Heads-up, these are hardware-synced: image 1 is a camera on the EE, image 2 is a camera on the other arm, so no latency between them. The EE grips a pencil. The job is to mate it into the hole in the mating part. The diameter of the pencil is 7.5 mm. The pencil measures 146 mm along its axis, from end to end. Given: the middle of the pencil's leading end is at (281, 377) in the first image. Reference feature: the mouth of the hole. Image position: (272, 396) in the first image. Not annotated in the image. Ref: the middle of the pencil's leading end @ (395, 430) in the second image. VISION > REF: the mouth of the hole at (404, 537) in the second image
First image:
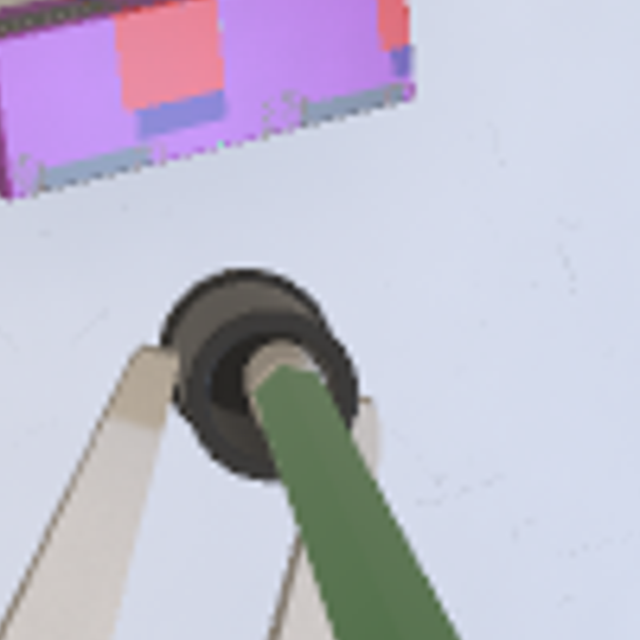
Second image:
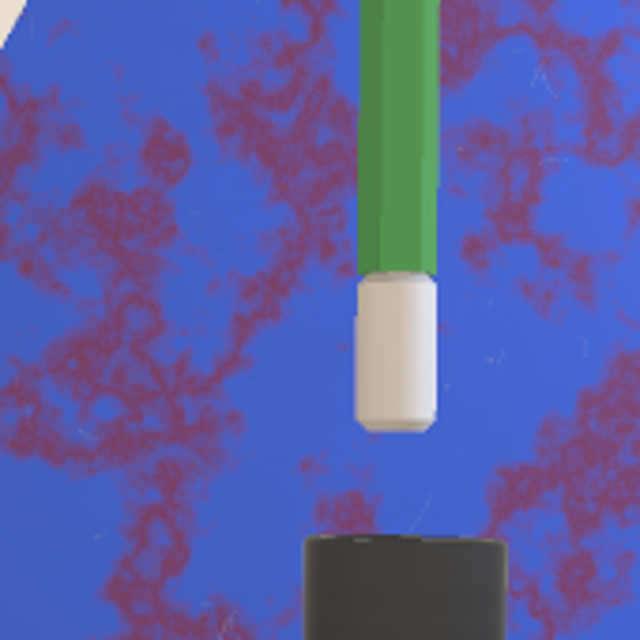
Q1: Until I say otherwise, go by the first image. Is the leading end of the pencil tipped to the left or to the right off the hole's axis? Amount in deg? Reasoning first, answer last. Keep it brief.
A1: Leading end at (281, 377)
50 mm back along its center line: (321, 471)
If it were straight, that would be at (333, 448)
The difference has a component of 12.0 px to the left
At about 12.3 px/mm, that's 12.0 / 12.3 = 1.0 mm
Its tail end leans asin(1.0 / 50) = 1° that way, so its leading end points to the right
=> 1° right
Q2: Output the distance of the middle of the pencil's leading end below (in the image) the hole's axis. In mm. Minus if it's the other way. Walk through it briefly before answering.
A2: Leading end at (281, 377), hole at (272, 396)
Gap along the axis ≈ 10.0 mm
Pushed straight in, it lands at (273, 366)
Its miss has a component of 29.4 px toward the top of the picture
Scale that way ≈ 9.41 px/mm
Offset = 29.4 / 9.41 = 3.1 mm
=> -3.1
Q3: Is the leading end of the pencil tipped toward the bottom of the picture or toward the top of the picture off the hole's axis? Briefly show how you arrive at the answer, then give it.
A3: Leading end at (281, 377)
50 mm back along its center line: (321, 471)
If it were straight, that would be at (333, 448)
The difference has a component of 23.2 px toward the bottom of the picture
At about 12.26 px/mm, that's 23.2 / 12.26 = 1.9 mm
Its tail end leans asin(1.9 / 50) = 2° that way, so its leading end points toward the top of the picture
=> Up
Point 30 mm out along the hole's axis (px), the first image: (298, 435)
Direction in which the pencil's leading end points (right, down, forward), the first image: [0.00, -0.08, 1.00]
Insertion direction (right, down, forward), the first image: [-0.02, -0.04, 1.00]
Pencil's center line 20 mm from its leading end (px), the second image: (397, 217)
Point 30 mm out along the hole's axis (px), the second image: (409, 212)
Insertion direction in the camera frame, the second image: [-0.02, 1.00, -0.03]
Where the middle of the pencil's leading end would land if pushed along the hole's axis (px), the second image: (393, 536)
